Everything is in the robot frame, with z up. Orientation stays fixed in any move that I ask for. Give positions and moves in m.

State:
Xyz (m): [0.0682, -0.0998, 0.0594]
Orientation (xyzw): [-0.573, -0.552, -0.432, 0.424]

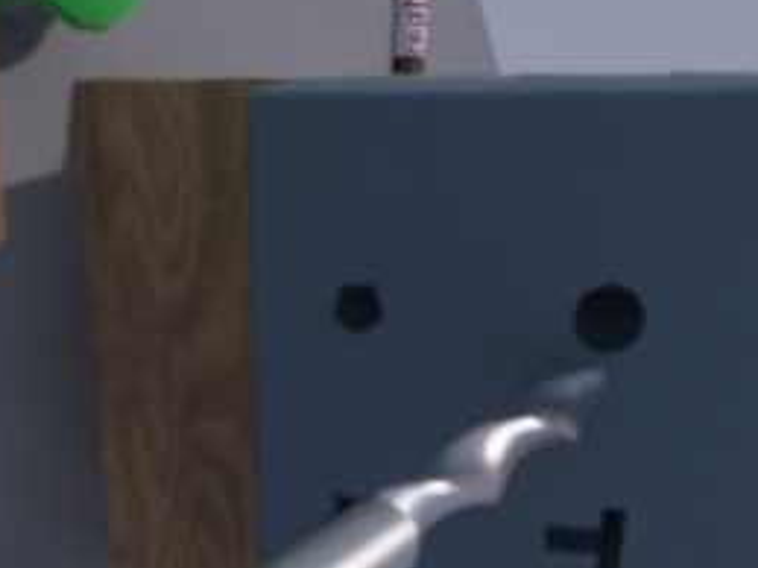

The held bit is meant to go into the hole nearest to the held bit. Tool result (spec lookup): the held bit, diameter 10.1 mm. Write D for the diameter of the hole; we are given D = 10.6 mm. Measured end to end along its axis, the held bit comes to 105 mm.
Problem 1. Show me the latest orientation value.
[-0.573, -0.552, -0.432, 0.424]
